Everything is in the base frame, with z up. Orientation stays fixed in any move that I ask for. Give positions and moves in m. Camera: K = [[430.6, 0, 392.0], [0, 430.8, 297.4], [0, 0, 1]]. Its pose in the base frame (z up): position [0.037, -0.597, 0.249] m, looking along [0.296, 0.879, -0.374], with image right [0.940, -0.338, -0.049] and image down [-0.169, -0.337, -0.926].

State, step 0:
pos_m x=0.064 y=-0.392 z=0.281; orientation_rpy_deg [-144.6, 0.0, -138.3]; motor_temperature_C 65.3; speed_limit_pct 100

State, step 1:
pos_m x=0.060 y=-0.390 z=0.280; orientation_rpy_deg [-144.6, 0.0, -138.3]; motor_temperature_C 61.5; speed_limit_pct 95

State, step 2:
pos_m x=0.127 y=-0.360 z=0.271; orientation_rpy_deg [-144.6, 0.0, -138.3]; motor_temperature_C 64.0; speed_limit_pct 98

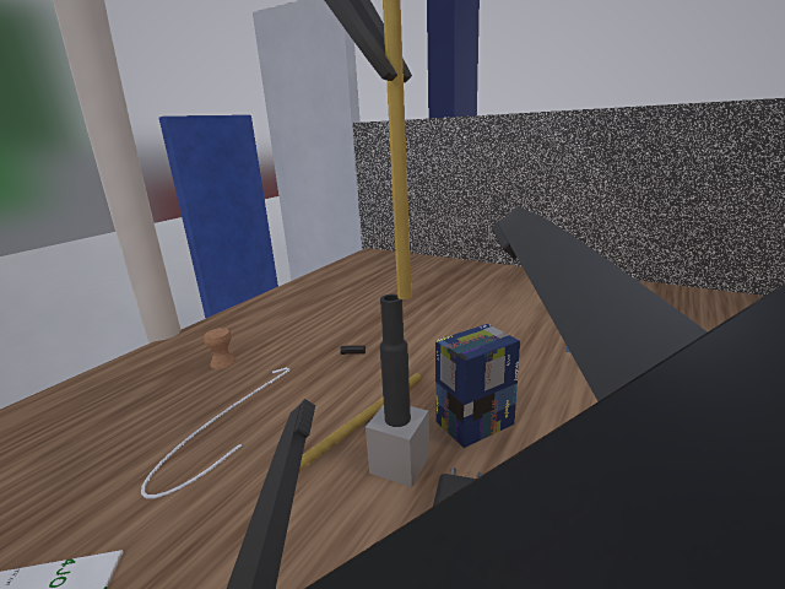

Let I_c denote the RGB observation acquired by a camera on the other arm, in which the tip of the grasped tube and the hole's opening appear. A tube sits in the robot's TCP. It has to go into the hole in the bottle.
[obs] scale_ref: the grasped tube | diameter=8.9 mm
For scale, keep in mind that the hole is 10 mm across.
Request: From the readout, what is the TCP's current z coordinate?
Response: 0.271
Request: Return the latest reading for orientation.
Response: [-144.6, 0.0, -138.3]
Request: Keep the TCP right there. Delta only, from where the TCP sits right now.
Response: x=0.000 y=0.000 z=0.000
